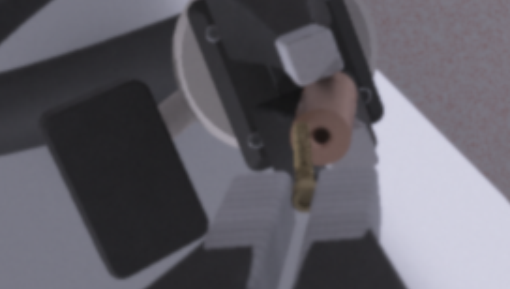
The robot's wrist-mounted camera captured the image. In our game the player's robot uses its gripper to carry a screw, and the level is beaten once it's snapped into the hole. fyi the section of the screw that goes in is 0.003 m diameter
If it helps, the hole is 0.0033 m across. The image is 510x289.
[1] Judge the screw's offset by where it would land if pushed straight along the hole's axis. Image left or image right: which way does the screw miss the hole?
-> Image left
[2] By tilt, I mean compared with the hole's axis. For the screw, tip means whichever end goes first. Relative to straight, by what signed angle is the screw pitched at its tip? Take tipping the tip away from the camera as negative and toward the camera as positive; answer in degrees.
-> +3°
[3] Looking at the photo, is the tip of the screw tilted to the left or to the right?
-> To the left.
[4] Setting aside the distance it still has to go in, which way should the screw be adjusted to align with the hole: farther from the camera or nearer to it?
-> Farther
